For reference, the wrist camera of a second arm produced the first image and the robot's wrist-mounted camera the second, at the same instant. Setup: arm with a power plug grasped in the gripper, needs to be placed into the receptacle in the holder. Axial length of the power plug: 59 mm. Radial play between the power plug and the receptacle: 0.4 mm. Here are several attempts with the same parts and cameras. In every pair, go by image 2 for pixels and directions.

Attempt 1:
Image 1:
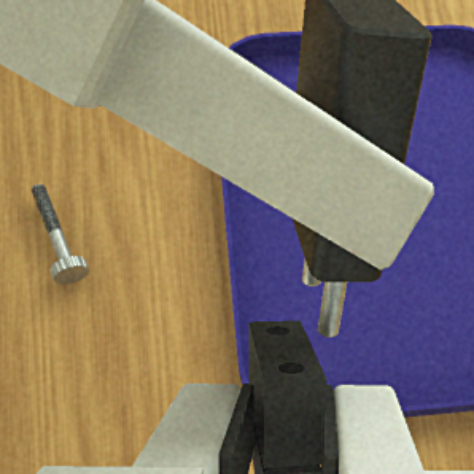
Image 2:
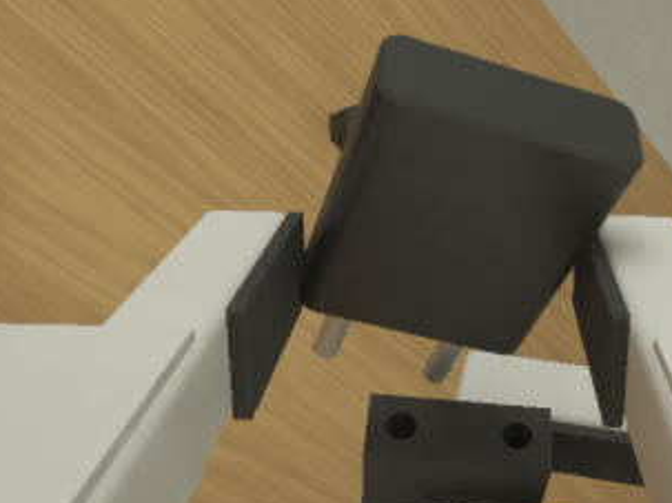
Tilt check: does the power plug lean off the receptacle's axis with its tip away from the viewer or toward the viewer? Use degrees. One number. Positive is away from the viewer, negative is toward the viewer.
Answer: -2

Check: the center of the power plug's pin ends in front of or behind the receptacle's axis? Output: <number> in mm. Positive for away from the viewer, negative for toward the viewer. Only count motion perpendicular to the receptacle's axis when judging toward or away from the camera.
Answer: 9.4

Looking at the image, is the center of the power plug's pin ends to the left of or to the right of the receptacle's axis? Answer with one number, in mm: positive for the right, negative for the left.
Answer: -14.1

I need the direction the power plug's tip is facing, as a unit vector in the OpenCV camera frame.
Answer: [-0.33, 0.65, 0.68]

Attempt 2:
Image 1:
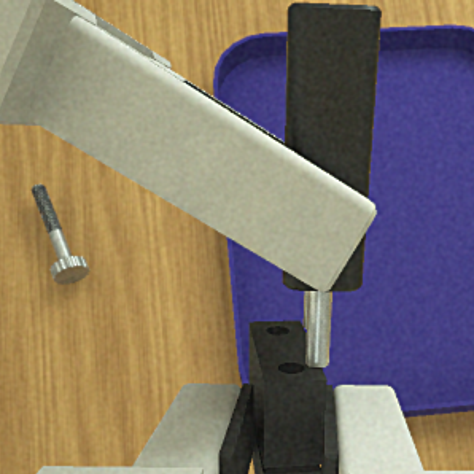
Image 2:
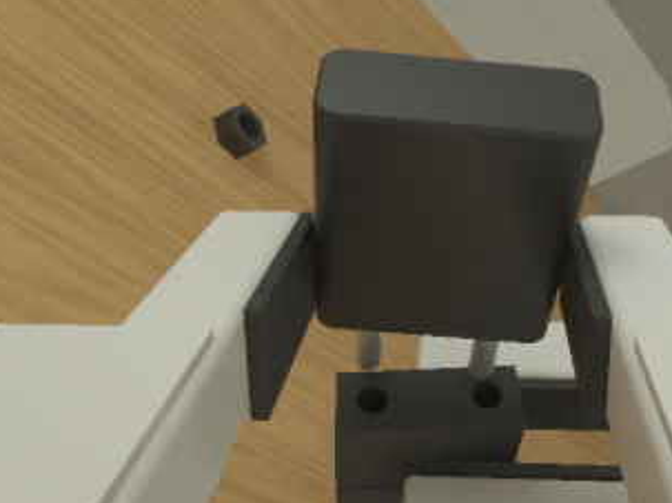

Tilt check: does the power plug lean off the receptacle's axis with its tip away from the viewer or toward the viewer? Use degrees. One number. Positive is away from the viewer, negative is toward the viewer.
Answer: 0

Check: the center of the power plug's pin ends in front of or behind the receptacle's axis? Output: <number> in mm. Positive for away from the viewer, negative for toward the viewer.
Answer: 6.1

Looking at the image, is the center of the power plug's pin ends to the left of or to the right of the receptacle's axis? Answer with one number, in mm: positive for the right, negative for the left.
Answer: -1.7

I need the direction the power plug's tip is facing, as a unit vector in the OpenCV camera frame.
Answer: [-0.09, 0.67, 0.73]

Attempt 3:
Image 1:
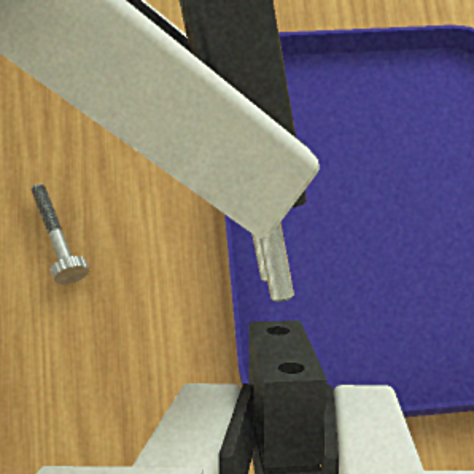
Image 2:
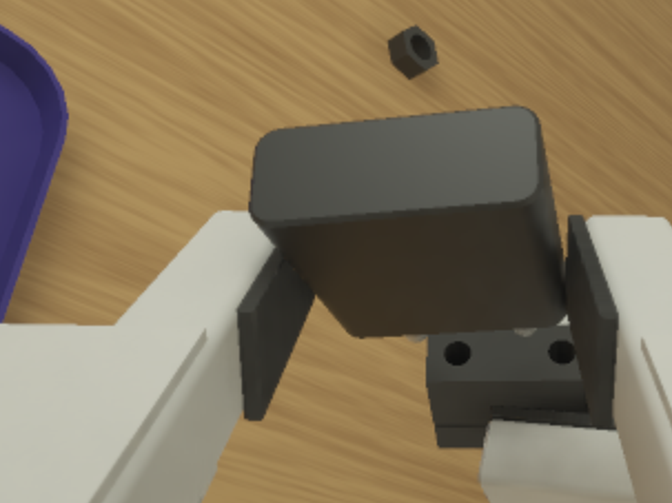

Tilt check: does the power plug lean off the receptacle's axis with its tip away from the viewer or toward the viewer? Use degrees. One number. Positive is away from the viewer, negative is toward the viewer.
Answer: 11

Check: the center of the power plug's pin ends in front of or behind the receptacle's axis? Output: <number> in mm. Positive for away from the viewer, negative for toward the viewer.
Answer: -0.4

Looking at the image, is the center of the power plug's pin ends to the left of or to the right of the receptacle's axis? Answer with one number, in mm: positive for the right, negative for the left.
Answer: -6.6

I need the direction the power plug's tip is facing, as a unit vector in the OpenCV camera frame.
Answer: [0.18, 0.42, 0.89]

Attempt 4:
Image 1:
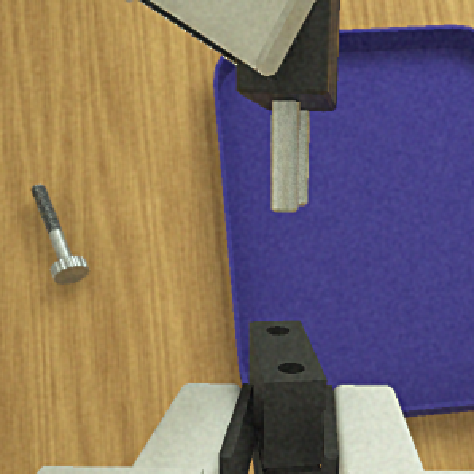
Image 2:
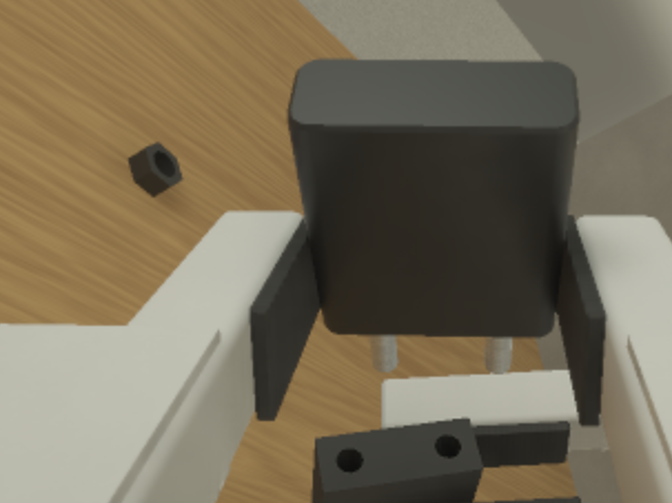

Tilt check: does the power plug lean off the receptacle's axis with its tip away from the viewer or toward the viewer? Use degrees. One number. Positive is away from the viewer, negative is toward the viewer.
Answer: 2

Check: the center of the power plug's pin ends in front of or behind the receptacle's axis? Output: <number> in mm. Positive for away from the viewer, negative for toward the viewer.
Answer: 1.5

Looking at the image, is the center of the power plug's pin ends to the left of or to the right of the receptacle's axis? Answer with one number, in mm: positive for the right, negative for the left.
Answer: 4.2

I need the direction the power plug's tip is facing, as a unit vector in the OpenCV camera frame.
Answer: [0.01, 0.67, 0.74]

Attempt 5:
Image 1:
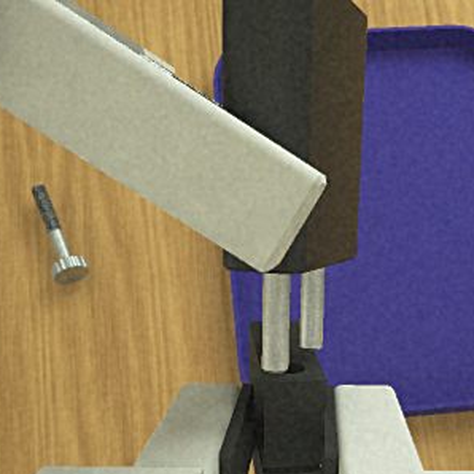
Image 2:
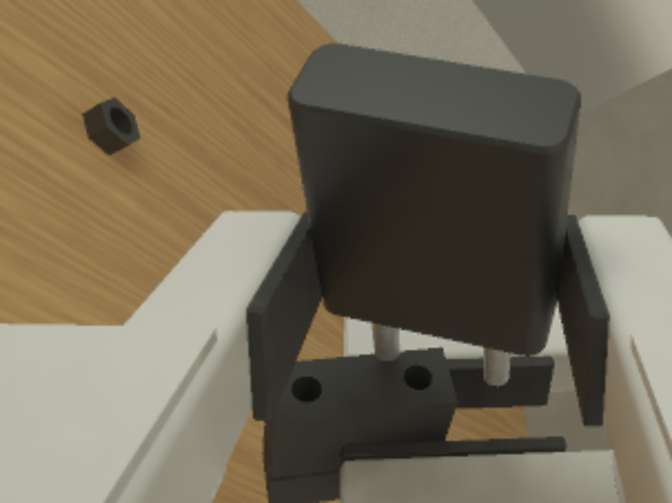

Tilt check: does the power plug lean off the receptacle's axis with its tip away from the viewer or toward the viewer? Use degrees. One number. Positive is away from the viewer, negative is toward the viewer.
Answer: 3

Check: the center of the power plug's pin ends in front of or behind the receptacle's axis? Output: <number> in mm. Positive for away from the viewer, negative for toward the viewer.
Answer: 5.0

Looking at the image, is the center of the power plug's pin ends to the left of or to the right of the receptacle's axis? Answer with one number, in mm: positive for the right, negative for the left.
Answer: 12.0

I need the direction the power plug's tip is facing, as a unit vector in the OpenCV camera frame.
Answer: [0.01, 0.67, 0.74]
